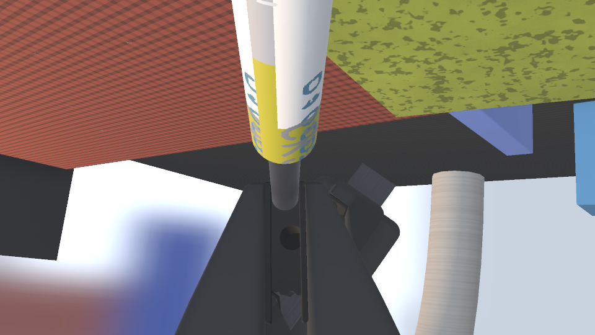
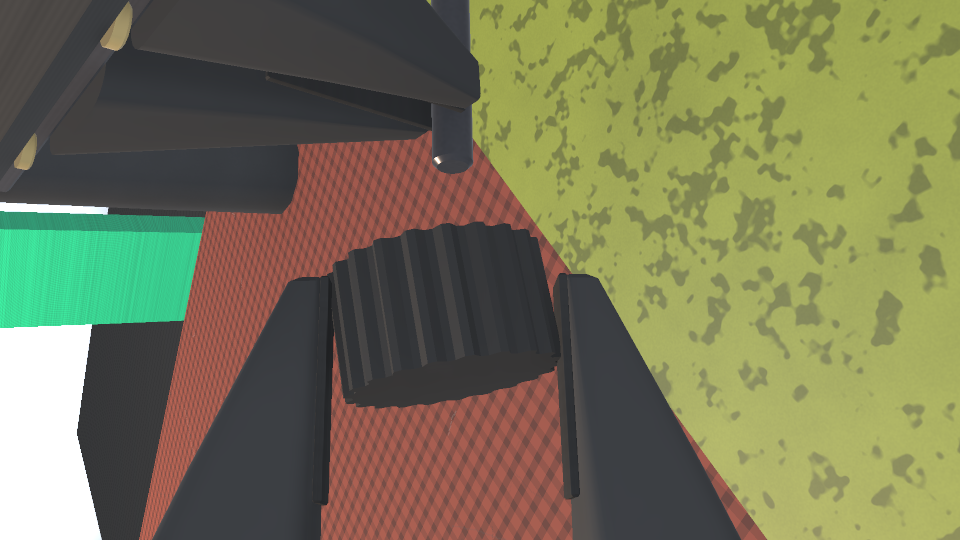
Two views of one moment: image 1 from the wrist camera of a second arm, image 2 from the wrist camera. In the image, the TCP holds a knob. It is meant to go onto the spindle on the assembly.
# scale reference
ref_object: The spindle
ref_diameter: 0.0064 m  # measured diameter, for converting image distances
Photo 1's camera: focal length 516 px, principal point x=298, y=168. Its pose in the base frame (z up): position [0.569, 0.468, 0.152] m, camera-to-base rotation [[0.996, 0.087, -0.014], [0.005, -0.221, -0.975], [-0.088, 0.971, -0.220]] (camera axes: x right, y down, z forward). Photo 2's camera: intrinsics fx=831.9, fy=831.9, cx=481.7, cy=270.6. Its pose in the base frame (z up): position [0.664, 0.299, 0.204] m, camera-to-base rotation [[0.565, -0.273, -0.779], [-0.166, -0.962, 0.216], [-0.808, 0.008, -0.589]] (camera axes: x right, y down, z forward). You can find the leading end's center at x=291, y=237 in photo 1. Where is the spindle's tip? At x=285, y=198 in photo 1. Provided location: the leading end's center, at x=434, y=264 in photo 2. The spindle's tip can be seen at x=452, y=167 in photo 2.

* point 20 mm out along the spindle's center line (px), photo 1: x=285, y=222
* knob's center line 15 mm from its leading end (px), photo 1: x=296, y=244
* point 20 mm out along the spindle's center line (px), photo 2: x=454, y=289
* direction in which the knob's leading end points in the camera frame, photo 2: [-0.18, -0.93, 0.30]
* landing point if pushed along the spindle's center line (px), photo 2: x=433, y=154
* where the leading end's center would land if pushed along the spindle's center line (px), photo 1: x=292, y=218
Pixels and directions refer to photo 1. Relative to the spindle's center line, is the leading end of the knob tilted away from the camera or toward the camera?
toward
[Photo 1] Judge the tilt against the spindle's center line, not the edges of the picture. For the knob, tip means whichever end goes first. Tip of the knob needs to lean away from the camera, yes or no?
Yes
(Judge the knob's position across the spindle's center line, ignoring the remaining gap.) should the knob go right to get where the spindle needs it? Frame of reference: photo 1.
no
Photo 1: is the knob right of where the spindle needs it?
yes
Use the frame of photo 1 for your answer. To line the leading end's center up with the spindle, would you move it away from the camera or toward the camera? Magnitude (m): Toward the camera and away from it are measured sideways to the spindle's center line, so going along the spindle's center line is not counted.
away, 0.005 m
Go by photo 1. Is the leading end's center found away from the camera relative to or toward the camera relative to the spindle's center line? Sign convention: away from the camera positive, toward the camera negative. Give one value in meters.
-0.005
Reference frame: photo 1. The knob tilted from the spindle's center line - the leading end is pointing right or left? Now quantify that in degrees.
left, 6°
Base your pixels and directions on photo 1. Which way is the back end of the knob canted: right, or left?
It's canted right.
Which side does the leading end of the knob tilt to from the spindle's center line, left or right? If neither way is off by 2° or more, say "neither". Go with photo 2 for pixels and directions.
left
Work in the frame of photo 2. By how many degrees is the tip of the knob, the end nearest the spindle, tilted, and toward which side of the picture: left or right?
9° to the left
